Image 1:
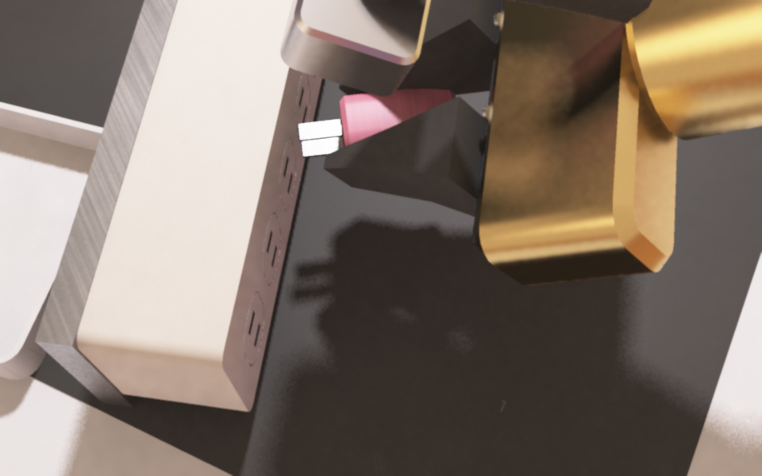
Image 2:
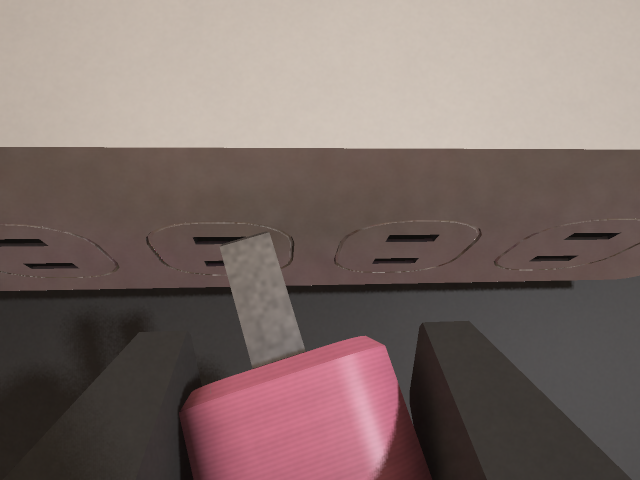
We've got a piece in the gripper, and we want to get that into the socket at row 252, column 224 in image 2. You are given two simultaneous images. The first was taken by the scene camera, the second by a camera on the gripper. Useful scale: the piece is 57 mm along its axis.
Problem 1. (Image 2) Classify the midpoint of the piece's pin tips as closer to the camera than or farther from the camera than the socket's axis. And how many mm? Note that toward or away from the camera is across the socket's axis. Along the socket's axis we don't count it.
closer, 18 mm

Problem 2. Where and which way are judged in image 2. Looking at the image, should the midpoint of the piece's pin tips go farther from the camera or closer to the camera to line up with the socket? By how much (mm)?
farther, 18 mm

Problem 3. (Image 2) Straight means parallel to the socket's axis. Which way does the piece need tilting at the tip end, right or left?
Right

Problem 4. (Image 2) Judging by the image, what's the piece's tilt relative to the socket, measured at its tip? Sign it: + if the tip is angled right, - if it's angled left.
-16°

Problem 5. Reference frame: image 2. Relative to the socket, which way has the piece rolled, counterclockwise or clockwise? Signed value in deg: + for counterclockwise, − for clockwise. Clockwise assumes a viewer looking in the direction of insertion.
3

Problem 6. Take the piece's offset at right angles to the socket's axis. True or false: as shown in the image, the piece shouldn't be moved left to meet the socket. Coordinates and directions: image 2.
False

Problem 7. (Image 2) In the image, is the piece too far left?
No
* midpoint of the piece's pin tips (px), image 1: (300, 141)
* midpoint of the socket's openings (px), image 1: (288, 175)
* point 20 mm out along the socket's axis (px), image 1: (340, 181)
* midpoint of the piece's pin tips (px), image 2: (250, 252)
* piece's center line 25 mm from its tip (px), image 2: (304, 440)
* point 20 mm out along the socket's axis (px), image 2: (221, 373)
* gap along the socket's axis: 6 mm
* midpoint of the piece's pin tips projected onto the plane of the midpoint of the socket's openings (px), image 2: (250, 214)
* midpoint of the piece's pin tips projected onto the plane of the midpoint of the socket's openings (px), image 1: (285, 139)

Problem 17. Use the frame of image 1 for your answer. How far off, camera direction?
12 mm too close to the camera.

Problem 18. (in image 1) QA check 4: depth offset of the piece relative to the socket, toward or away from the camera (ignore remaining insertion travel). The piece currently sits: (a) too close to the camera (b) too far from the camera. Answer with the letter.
a
